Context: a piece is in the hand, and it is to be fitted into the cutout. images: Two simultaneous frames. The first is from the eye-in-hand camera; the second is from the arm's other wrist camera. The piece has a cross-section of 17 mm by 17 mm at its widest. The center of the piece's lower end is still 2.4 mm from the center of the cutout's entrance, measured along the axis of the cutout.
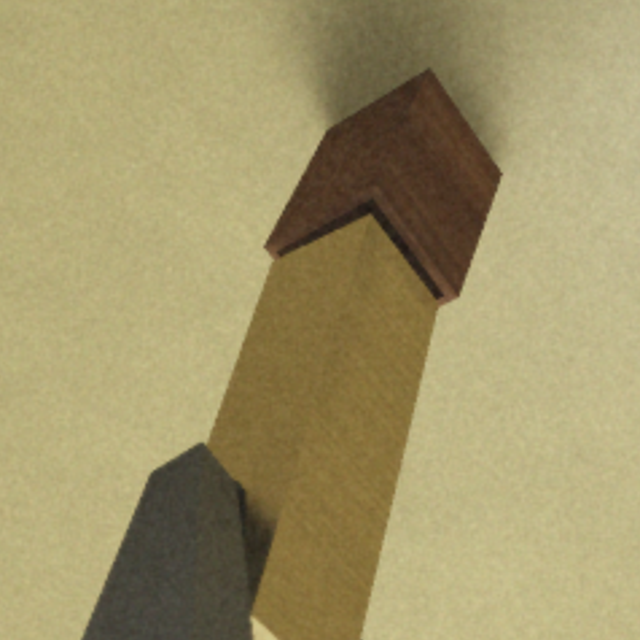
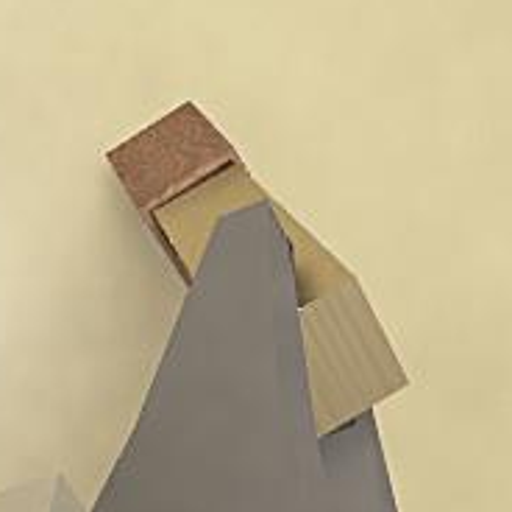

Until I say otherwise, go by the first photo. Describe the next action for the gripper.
Tilt the piece's rear end 5° left and 3° closer to the camera, pivoting on its tip. Roll it 3° counterclockwise, as seen from its rear end. Then guide it straight in.
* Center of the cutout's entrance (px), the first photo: (359, 273)
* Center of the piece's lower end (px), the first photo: (355, 282)
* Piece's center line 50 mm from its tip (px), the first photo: (276, 550)
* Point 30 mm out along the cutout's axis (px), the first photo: (301, 403)
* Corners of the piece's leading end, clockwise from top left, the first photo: (272, 261), (370, 213), (439, 304), (341, 345)
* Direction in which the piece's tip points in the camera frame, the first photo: [0.21, -0.74, 0.64]
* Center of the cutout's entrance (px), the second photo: (213, 223)
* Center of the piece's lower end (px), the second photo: (216, 227)
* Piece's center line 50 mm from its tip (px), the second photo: (288, 317)
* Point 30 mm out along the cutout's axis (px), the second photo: (260, 286)
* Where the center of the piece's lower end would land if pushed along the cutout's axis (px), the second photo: (213, 223)
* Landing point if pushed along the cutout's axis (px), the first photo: (359, 273)
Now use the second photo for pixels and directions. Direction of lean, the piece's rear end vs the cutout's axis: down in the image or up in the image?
Up
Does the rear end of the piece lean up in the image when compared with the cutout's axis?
Yes
